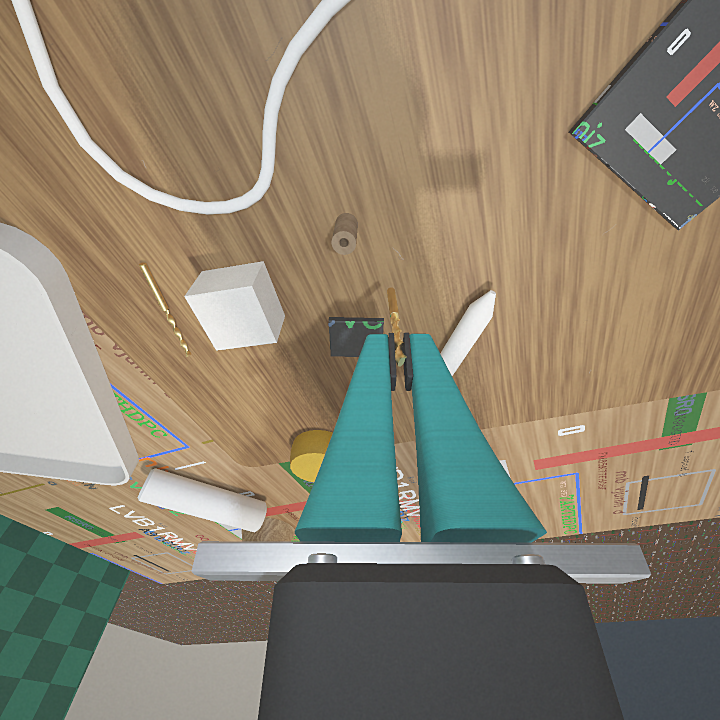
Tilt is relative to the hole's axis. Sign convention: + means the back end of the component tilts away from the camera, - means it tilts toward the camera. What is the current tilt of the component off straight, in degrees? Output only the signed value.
-11
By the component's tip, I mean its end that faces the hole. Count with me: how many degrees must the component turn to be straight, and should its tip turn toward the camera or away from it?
11 degrees, toward the camera.
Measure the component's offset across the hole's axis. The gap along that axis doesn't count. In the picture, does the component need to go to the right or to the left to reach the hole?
It needs to go to the left.
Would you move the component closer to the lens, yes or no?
Yes
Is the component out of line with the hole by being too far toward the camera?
No
